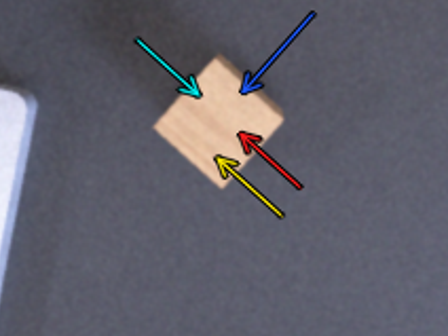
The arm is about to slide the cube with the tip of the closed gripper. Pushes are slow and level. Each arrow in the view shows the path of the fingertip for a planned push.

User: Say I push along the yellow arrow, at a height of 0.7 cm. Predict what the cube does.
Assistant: It slides, and turns clockwise by about 45° (seen from above).
